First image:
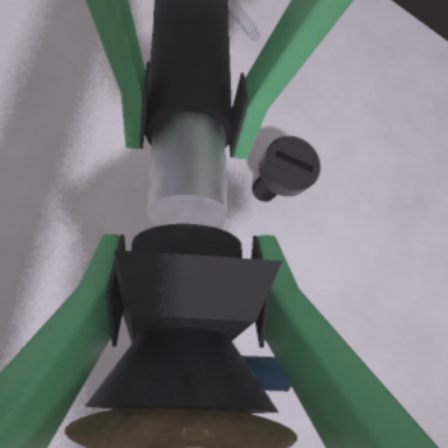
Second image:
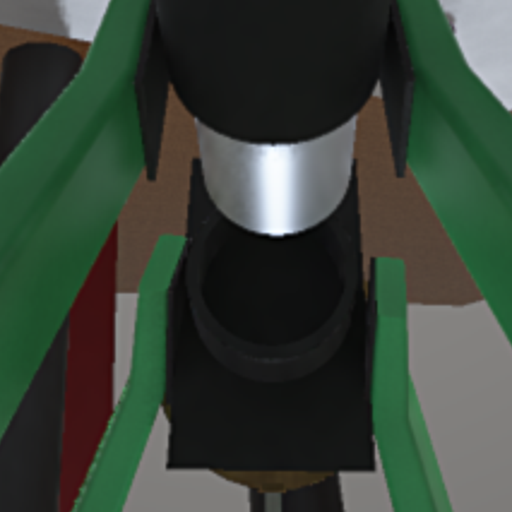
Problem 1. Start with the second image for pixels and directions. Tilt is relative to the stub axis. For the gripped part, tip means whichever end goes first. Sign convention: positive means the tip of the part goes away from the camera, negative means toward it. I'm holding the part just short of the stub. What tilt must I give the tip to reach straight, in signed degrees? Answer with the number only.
2

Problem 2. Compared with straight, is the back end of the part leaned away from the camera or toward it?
Away from the camera

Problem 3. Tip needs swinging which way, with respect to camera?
Away from the camera.

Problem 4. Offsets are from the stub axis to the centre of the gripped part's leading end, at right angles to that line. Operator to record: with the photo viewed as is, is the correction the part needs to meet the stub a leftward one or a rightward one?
Rightward

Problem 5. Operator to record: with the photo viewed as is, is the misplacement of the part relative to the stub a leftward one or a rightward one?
Leftward

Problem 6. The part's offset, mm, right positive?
-1 mm

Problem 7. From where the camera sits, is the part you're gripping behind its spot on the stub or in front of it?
In front
